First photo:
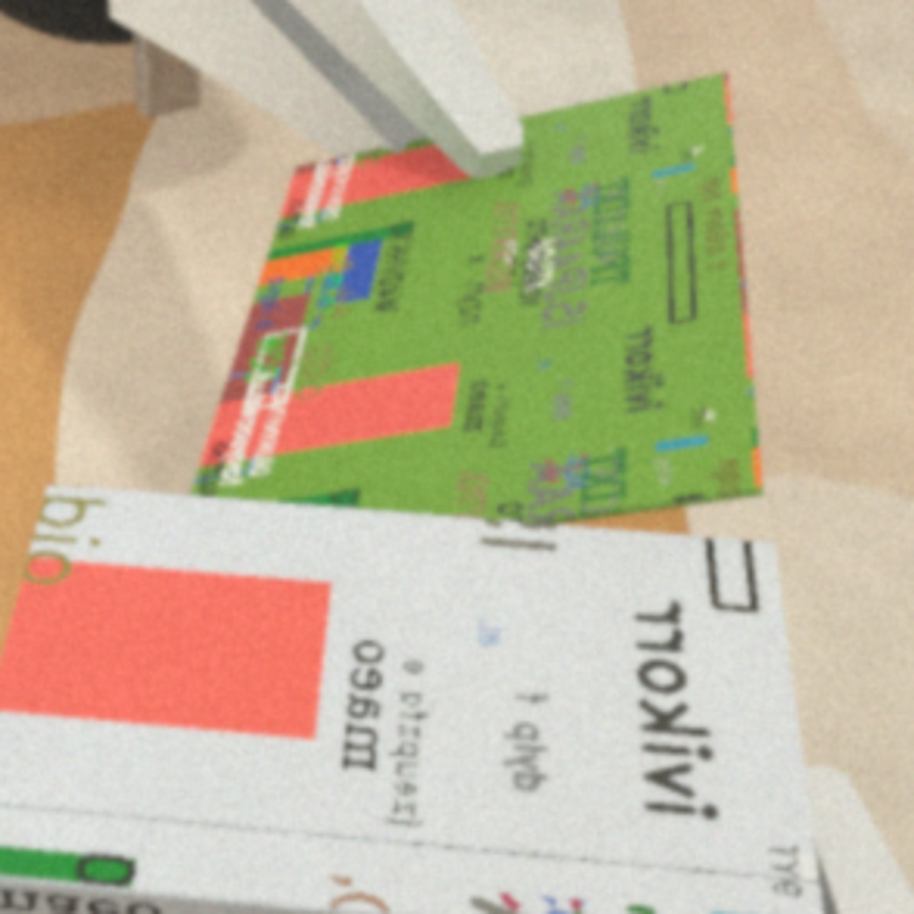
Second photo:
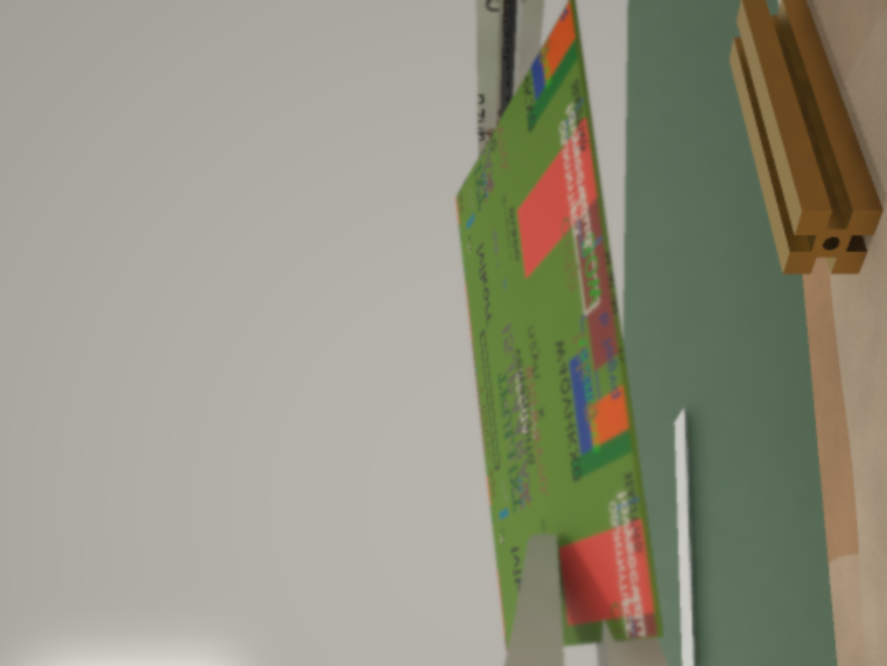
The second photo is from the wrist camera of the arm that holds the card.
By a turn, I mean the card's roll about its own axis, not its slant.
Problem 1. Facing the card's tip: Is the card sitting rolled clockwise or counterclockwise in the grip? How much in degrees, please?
counterclockwise, 19 deg
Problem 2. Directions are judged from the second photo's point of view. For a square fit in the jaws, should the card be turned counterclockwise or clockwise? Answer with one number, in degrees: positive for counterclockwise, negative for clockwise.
19
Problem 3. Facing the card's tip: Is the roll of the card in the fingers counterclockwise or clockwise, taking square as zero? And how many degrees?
counterclockwise, 19 deg
